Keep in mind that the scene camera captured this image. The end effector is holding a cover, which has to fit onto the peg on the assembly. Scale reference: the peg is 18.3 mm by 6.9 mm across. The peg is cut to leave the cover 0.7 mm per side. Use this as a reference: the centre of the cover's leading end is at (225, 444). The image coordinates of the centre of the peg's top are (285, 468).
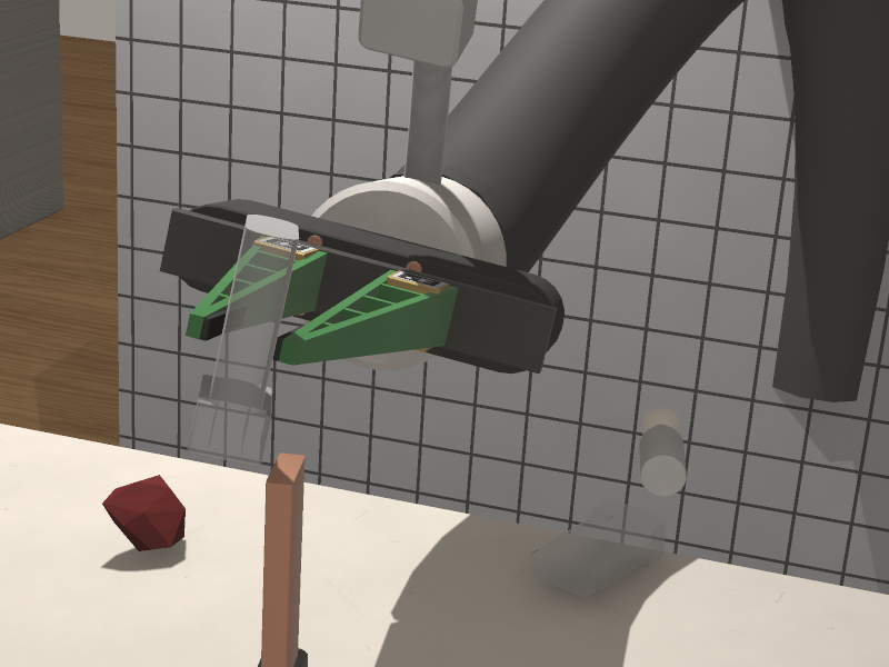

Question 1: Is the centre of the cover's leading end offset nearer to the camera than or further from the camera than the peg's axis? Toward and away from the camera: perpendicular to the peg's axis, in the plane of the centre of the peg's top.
further
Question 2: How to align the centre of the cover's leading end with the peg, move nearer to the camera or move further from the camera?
nearer
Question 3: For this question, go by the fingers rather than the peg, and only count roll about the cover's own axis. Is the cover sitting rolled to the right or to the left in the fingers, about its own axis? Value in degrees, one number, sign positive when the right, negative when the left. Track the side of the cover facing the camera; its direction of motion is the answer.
18
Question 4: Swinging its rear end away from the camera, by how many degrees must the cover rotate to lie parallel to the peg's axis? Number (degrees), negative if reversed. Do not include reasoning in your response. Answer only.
-8
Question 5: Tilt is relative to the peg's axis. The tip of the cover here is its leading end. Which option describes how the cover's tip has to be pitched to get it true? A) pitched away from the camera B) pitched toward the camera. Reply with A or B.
A
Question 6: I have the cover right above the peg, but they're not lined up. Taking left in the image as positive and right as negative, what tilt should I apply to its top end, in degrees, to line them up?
11°
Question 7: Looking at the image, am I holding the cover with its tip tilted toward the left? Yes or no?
Yes
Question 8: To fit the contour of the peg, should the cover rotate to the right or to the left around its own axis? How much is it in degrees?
left, 11°
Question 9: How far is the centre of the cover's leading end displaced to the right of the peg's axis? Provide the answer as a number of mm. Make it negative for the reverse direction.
-16
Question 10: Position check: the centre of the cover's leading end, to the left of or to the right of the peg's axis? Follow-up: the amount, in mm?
left, 16 mm
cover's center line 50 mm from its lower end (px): (265, 257)
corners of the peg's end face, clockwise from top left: (279, 452), (305, 455), (292, 485), (265, 482)
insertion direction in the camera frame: [-0.06, 0.94, 0.34]
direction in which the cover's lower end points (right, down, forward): [-0.23, 0.96, 0.18]
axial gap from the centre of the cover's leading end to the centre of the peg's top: 4 mm
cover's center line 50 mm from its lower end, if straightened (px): (228, 260)
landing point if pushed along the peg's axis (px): (225, 458)
